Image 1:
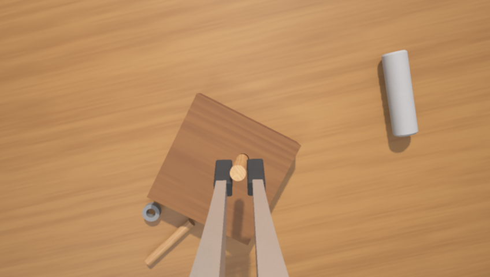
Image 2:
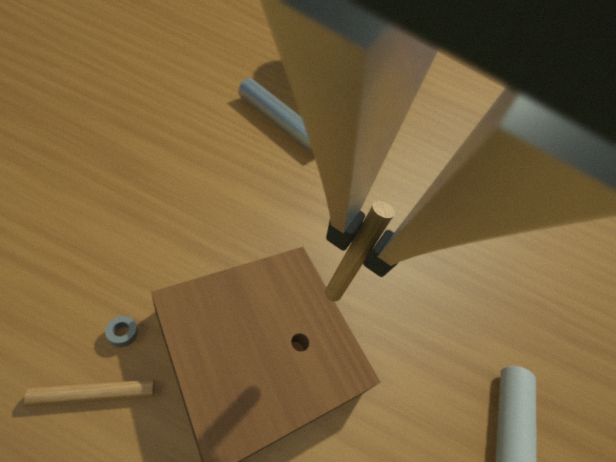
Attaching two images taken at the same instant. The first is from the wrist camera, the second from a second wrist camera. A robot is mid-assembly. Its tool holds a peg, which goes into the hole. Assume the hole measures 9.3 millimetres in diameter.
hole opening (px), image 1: (242, 159)
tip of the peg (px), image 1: (242, 160)
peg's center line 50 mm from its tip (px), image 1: (237, 172)
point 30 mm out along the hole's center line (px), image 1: (242, 168)
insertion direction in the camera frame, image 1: [0.00, -0.14, 0.99]
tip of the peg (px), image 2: (333, 293)
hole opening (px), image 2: (300, 342)
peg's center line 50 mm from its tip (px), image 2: (383, 210)
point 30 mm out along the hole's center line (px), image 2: (316, 318)
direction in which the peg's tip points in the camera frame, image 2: [-0.25, 0.63, 0.73]
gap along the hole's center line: 41.1 mm
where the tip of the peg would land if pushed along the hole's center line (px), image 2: (308, 330)
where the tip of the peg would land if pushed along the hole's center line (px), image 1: (242, 149)
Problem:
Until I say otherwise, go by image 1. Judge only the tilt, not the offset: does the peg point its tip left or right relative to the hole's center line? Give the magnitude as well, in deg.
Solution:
right, 1.9°
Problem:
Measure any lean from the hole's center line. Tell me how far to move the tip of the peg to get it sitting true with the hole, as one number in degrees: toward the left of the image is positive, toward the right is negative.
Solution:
1.9°
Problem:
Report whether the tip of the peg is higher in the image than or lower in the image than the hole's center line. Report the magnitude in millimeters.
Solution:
higher, 7.8 mm
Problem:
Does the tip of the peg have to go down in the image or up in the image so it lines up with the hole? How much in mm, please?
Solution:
down, 7.8 mm
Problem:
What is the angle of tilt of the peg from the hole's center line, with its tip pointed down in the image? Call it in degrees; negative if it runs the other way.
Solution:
4.4
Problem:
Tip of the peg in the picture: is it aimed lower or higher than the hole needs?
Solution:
lower
